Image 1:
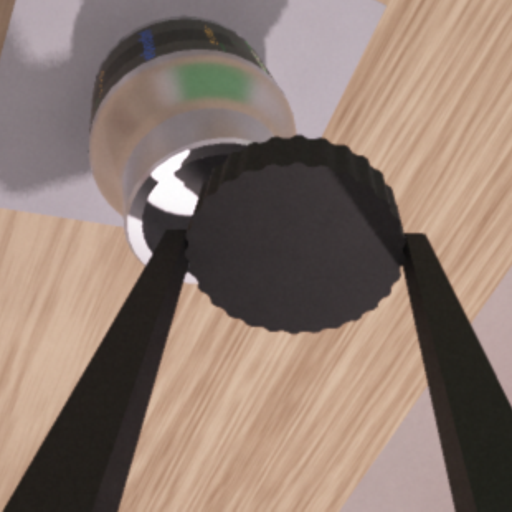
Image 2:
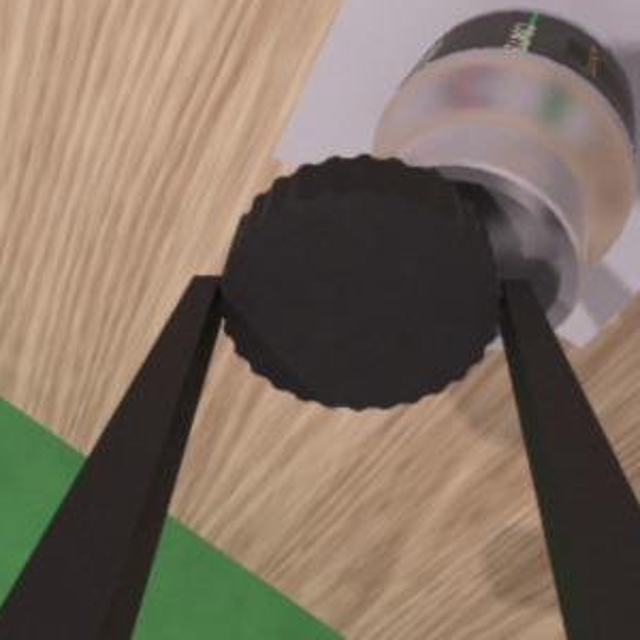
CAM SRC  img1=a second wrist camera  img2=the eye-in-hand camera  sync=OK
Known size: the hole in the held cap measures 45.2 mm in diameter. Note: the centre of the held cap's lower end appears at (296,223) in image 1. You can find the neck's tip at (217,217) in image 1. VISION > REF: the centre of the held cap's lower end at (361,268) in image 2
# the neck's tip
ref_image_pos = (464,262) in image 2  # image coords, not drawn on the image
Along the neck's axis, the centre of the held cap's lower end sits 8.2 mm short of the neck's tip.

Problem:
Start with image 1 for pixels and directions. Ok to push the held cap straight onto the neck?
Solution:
No. Swing the held cap's rear end 18° to the right and 5° further from the camera, pivoting on its leading end. Move the held cap 18 mm to the left and 4 mm nearer to the camera. Then guide it straight on.
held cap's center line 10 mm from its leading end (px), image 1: (295,251)
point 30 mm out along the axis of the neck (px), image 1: (243,308)
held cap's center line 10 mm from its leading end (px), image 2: (360,304)
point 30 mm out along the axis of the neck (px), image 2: (423,376)
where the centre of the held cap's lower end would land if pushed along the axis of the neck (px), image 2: (375,243)
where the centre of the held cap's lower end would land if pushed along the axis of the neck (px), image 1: (287,203)
